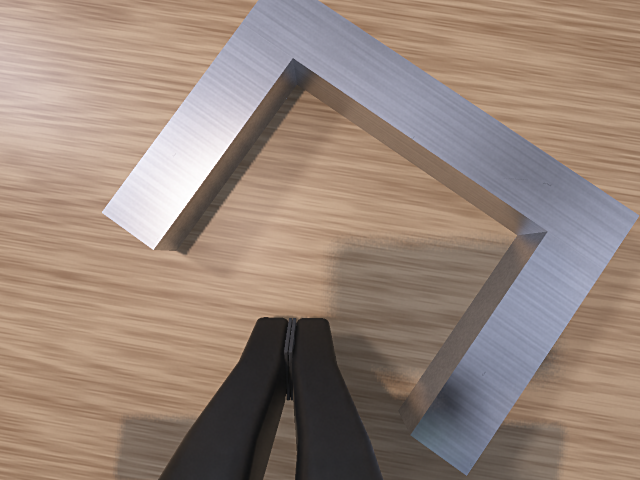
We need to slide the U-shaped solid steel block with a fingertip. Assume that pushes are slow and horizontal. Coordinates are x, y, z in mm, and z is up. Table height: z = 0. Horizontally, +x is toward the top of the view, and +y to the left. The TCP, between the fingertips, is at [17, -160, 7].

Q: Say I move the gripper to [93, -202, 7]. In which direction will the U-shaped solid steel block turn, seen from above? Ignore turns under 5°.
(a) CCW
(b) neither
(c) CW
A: b

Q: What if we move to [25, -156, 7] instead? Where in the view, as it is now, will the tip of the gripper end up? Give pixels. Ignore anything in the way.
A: [282, 315]
